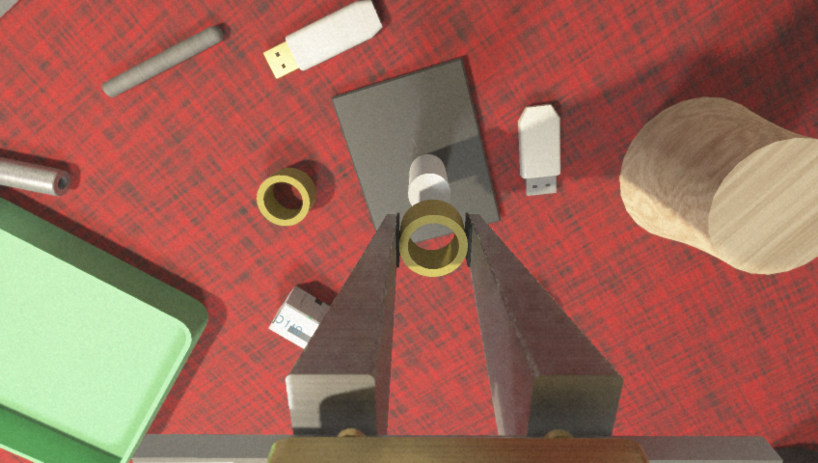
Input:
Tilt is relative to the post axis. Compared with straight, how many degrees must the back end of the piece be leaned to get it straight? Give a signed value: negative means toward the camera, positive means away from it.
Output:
-4°
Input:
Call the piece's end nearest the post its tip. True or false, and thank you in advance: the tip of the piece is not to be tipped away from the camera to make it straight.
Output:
False
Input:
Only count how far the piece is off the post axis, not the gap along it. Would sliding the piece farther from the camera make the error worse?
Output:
Yes
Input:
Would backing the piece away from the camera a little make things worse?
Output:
Yes
